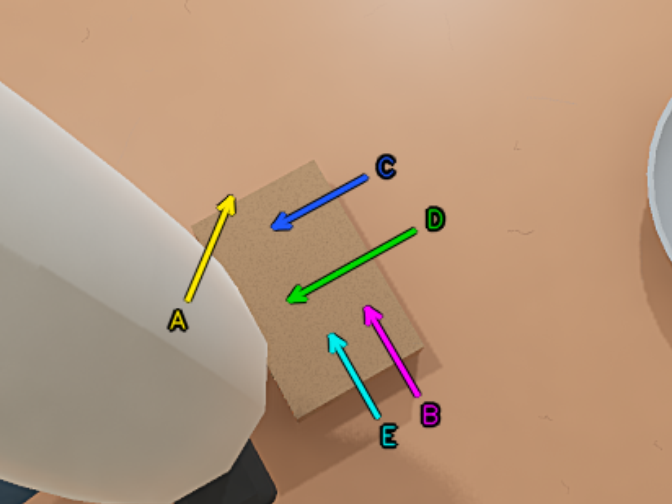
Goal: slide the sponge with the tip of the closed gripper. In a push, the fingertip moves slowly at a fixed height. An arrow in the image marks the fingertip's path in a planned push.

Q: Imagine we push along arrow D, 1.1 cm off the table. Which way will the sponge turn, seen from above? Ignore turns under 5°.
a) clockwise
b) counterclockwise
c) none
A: c
